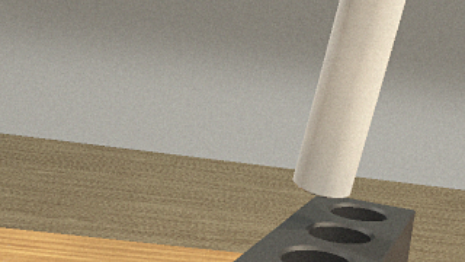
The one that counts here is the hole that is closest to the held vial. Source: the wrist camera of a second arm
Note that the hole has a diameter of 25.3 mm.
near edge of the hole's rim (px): (339, 242)
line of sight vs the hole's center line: 73°
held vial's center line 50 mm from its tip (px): (353, 70)
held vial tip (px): (321, 188)
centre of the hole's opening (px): (340, 232)
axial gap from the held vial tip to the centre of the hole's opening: 15.5 mm
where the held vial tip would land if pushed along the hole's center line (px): (316, 224)
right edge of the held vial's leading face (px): (346, 194)
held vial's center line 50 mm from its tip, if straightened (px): (336, 64)

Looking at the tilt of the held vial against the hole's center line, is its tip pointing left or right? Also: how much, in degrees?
left, 8°

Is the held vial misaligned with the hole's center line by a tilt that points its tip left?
yes

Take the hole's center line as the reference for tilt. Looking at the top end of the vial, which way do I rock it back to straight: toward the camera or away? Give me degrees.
Away from the camera, 5°

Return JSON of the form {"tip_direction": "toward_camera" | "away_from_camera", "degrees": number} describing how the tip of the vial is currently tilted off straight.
{"tip_direction": "away_from_camera", "degrees": 5}
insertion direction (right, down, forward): [-0.15, 0.96, 0.23]
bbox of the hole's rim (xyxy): [309, 223, 371, 242]

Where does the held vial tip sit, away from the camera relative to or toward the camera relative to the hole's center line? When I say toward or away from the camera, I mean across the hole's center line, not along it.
away
